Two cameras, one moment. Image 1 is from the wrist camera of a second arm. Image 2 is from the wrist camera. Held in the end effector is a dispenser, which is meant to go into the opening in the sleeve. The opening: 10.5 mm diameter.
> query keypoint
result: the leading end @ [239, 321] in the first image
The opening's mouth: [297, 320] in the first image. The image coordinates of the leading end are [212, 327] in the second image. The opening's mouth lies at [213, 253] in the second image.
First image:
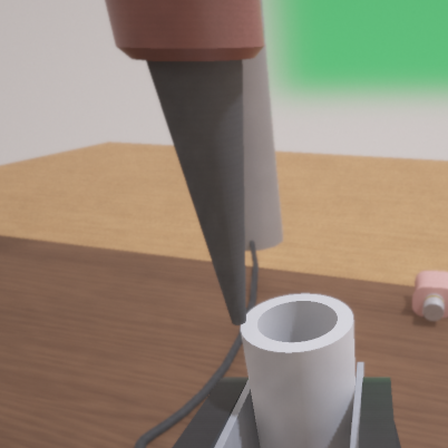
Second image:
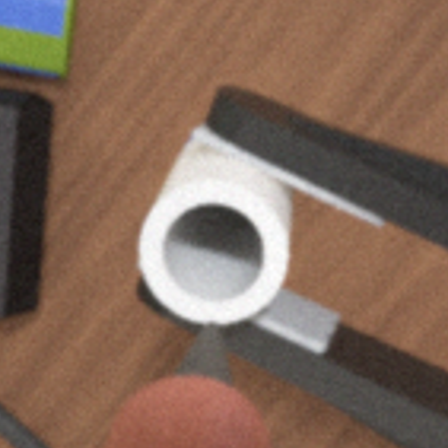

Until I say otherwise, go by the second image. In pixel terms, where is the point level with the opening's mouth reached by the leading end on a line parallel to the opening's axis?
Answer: [213, 323]

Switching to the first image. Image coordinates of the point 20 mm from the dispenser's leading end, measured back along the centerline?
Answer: [212, 158]

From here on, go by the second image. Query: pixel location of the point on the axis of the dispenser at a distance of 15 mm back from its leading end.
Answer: [202, 381]

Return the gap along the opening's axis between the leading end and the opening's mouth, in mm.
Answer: 2

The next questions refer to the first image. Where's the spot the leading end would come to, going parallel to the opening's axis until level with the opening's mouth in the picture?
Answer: [240, 331]

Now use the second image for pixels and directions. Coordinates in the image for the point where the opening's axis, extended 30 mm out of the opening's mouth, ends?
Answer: [183, 356]

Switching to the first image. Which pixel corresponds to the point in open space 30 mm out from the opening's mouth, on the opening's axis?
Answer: [273, 66]

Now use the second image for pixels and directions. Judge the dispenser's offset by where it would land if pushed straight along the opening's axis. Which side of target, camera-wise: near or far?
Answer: Far.

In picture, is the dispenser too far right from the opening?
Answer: Yes

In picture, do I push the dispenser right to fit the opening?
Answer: No

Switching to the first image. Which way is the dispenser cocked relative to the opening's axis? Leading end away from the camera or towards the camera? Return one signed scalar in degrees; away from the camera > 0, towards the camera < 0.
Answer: +1

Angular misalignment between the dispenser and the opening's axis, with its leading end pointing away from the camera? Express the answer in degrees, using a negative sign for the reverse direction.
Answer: +1
